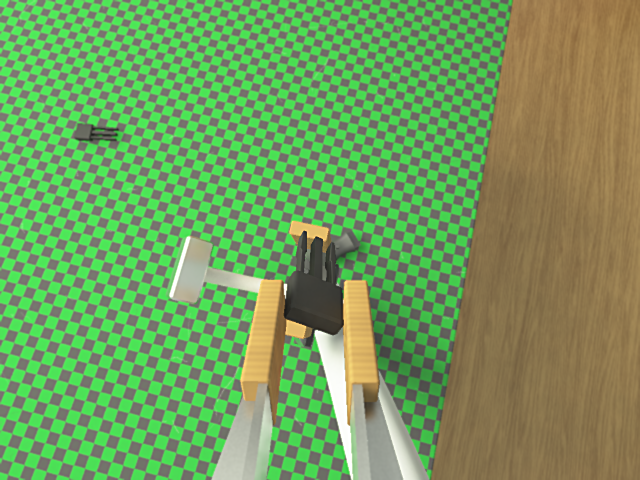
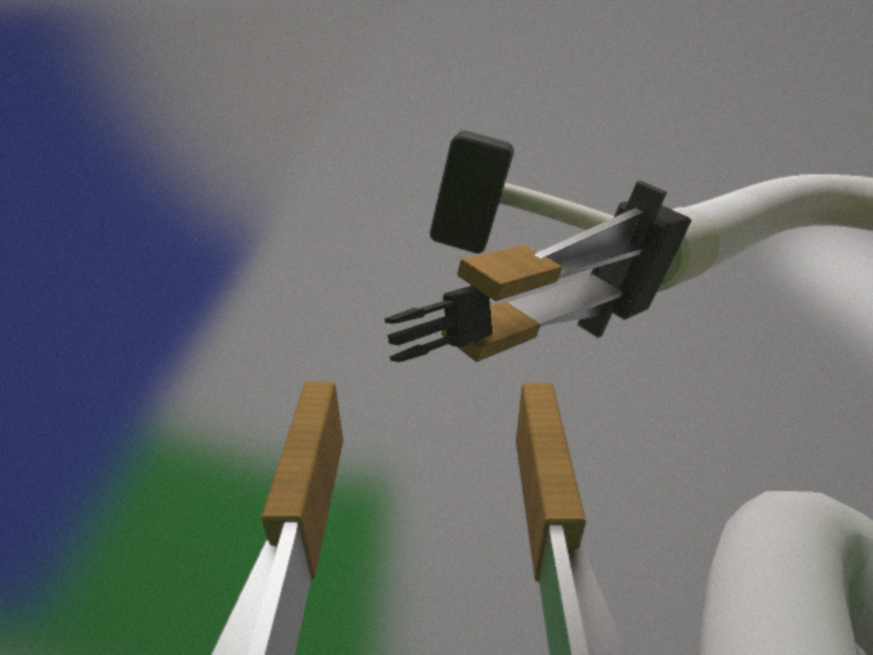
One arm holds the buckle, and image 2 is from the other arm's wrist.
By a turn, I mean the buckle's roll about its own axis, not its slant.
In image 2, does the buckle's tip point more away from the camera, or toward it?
toward
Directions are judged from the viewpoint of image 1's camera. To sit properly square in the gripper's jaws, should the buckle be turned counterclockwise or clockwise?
counterclockwise
